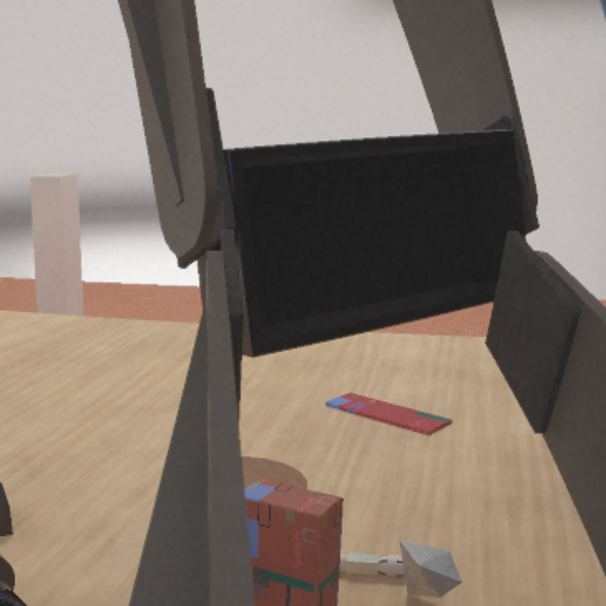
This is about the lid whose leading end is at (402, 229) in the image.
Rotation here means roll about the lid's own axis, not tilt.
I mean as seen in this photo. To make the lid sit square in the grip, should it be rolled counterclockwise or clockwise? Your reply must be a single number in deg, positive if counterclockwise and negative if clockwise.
-6
